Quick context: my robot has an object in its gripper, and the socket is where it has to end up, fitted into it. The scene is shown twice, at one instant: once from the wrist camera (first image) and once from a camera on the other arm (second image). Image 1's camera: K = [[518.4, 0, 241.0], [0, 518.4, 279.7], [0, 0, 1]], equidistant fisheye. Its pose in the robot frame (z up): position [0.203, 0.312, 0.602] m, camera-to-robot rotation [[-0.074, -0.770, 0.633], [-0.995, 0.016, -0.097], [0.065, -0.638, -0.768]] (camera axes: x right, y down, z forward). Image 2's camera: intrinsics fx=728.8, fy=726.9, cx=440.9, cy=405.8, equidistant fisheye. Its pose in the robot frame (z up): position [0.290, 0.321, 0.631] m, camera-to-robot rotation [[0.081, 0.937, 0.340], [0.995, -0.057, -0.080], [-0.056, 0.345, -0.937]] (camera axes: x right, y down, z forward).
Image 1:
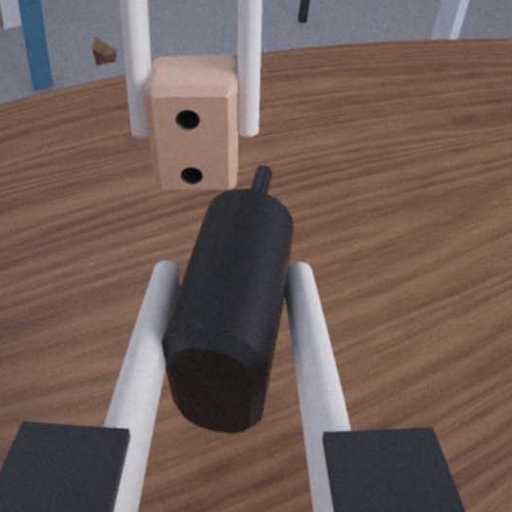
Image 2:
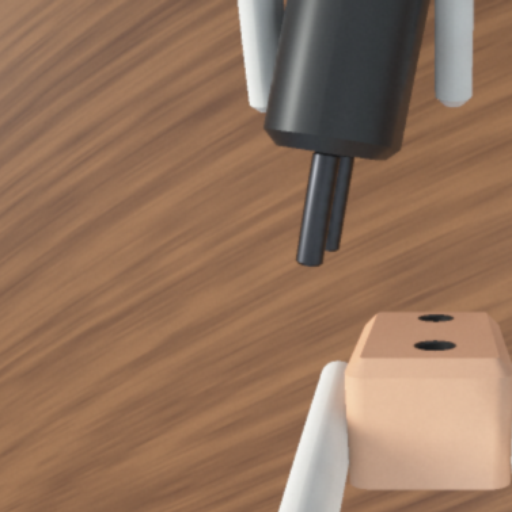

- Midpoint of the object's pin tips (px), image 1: (262, 198)
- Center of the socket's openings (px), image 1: (189, 149)
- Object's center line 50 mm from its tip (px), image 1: (221, 361)
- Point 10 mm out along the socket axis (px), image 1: (186, 172)
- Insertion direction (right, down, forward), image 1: [0.01, -0.78, 0.63]
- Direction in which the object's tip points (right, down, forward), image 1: [0.19, -0.76, 0.62]
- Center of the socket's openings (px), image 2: (435, 330)
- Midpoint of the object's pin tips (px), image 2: (318, 256)
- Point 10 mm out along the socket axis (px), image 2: (435, 269)
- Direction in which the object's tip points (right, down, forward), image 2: [-0.19, 0.93, 0.32]
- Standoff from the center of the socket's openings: 11.2 mm
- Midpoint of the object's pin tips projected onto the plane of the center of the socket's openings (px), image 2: (321, 320)
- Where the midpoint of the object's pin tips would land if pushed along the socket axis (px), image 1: (261, 171)
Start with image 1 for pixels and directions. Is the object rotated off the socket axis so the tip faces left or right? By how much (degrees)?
Right, 11°
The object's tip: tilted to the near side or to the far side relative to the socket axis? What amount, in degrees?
Near side, 1°
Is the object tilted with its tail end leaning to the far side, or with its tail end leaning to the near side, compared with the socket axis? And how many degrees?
Far side, 1°
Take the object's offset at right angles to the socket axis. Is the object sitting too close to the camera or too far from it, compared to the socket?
Too far
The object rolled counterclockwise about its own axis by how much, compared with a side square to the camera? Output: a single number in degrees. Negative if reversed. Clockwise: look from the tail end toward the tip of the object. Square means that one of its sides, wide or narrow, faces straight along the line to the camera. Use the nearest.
8
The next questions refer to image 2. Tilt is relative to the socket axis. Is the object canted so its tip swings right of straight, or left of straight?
Left
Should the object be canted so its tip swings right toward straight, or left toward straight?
Right
